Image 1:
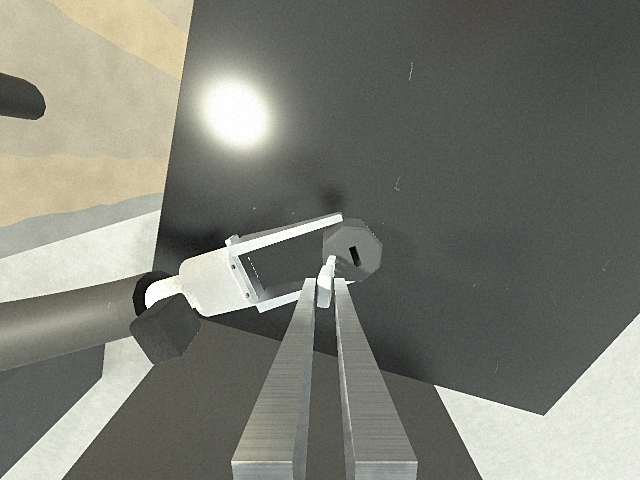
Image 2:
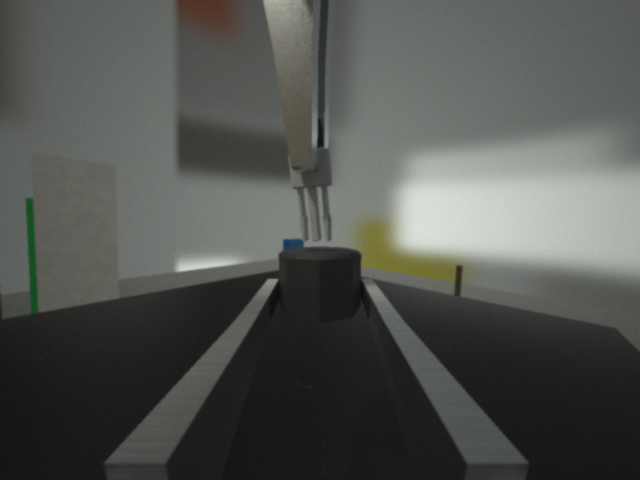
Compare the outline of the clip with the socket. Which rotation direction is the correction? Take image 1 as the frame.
Counterclockwise
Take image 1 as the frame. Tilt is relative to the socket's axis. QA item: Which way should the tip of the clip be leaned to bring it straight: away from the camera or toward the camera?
The tip should be leaned 5° toward the camera.
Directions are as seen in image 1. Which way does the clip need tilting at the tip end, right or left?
Left
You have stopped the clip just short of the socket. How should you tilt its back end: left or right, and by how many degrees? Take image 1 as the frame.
Right, 8°
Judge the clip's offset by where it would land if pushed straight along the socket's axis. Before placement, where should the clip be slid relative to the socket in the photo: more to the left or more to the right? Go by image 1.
It should be slid more to the right.
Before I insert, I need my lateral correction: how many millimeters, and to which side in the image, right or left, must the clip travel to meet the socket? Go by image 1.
20.7 mm, right
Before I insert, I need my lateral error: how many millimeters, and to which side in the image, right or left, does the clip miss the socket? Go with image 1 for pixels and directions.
20.7 mm, left
